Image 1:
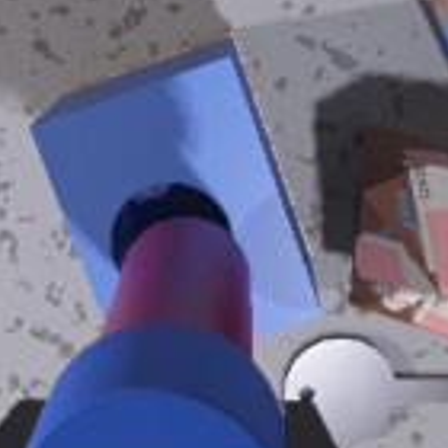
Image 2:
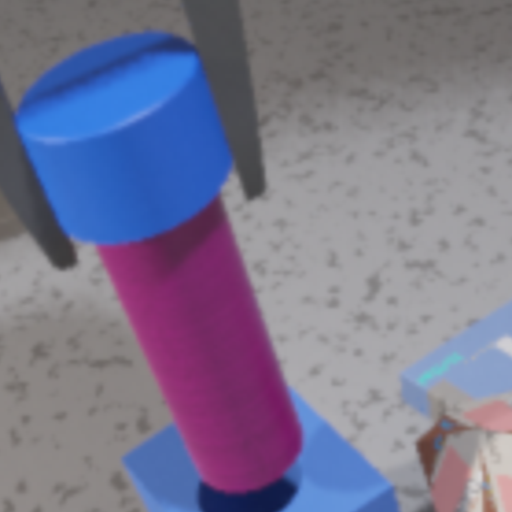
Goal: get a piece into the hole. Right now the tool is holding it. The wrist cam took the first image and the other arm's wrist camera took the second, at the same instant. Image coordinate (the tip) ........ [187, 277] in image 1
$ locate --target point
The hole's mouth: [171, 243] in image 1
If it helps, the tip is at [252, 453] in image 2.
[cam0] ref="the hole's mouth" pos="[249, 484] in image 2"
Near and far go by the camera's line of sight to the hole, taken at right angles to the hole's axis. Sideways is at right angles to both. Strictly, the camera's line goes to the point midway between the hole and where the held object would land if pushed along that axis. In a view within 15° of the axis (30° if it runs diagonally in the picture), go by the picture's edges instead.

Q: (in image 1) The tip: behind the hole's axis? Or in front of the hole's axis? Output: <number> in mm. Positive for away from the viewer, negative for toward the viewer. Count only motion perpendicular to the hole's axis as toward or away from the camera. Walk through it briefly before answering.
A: Image 1: tip at [187, 277], hole at [171, 243]
Image 2: tip at [252, 453], hole at [249, 484]
Let g be the gap along the axis, d the offset away from image 1's camera, and s the offset to the right in image 1
s ≈ 4.0 mm
In image 1 it looks 5.5 mm out along the axis: 0.27 g + 0.96 d - 0.03 s = 5.5
In image 2 it looks 5.6 mm out along the axis: 0.69 g - 0.7 d - 0.19 s = 5.6
Solving: g = 11.8 mm, d = 2.5 mm
=> +2.5
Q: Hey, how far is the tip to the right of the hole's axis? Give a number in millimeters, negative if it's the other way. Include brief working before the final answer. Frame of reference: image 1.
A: Tip at [187, 277], hole at [171, 243]
Gap along the axis ≈ 11.9 mm
Pushed straight in, it lands at [189, 259]
Its miss has a component of 20.5 px to the right
Scale that way ≈ 5.18 px/mm
Offset = 20.5 / 5.18 = 4.0 mm
=> +4.0
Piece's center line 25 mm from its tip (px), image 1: [180, 321]
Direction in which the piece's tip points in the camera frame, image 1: [0.02, -0.17, 0.99]
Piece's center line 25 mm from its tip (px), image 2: [218, 370]
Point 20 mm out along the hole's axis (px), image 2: [222, 423]
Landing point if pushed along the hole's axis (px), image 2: [266, 489]
